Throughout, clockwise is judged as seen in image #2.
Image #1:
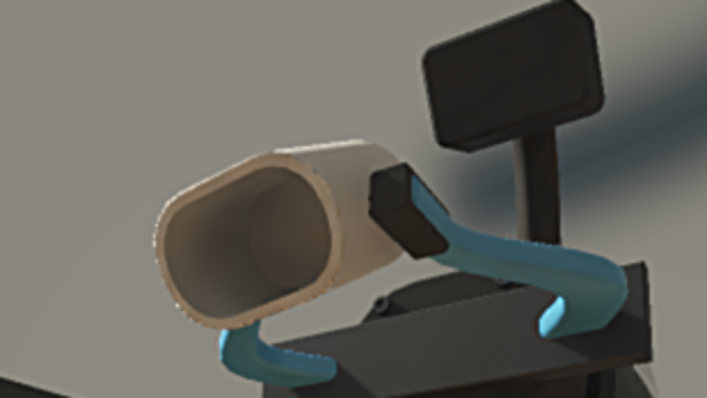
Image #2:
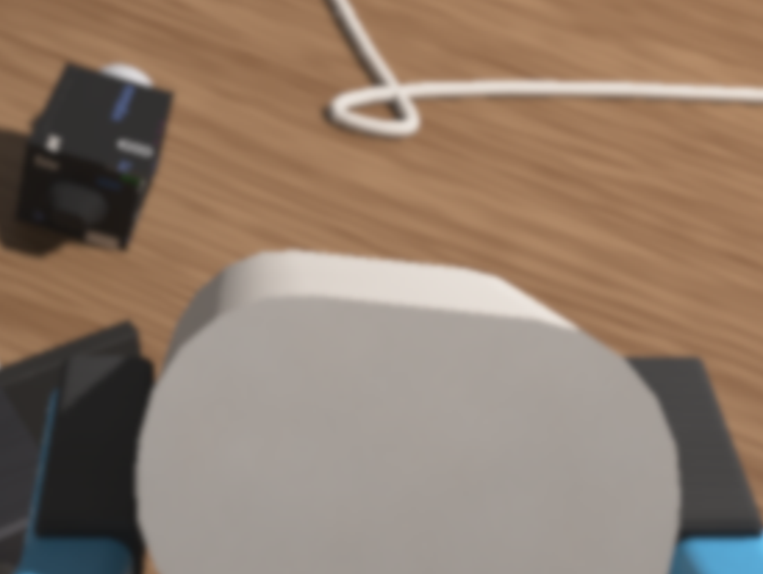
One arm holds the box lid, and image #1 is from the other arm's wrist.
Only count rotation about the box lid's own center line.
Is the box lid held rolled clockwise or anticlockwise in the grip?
Clockwise
